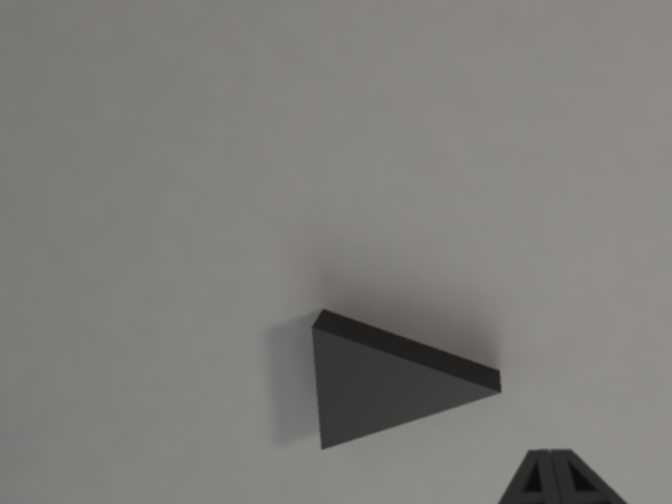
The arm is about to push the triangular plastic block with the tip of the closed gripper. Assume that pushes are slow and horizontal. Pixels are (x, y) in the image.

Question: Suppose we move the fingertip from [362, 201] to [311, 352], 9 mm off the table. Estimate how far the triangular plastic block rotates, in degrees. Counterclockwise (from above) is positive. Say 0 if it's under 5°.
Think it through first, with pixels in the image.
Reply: In the image, it goes mostly down.
The center of mass is at [381, 380].
The push's line passes left of the center of mass.
Pushing down, left of the center of mass, turns it counterclockwise.
Answer: 31
